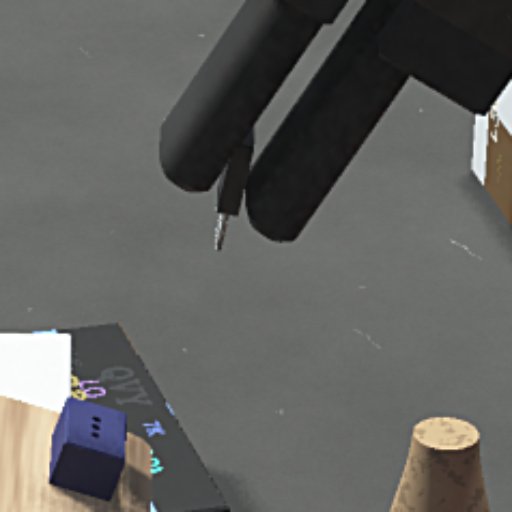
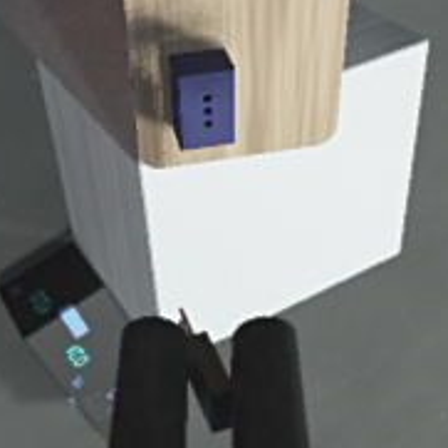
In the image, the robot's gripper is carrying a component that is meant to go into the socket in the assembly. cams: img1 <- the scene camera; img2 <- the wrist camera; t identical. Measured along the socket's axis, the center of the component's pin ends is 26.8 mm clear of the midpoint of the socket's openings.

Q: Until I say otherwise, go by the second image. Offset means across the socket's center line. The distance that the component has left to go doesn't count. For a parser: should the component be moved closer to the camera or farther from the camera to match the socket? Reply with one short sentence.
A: It should be moved closer to the camera.
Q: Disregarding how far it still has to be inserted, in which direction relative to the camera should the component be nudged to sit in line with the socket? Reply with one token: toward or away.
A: toward
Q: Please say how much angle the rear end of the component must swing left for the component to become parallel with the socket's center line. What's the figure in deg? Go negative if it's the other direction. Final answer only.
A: 7
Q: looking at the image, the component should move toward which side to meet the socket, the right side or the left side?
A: the right side
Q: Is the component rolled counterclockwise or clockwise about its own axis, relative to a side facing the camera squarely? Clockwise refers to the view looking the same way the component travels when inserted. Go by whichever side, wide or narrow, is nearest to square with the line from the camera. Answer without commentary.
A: Clockwise
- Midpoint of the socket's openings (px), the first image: (96, 427)
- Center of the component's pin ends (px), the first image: (218, 242)
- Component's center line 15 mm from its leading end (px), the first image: (237, 159)
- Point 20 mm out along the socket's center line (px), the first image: (137, 321)
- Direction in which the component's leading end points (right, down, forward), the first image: [-0.22, 0.88, 0.42]
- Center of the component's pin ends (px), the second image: (181, 320)
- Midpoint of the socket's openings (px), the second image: (207, 111)
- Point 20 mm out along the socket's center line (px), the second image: (236, 175)
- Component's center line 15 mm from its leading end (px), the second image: (213, 389)
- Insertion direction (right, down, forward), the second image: [-0.22, -0.59, 0.78]
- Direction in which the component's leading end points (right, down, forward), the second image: [-0.34, -0.57, 0.75]
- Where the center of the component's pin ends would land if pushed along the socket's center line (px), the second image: (153, 221)
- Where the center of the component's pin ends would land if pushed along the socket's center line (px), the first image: (164, 380)
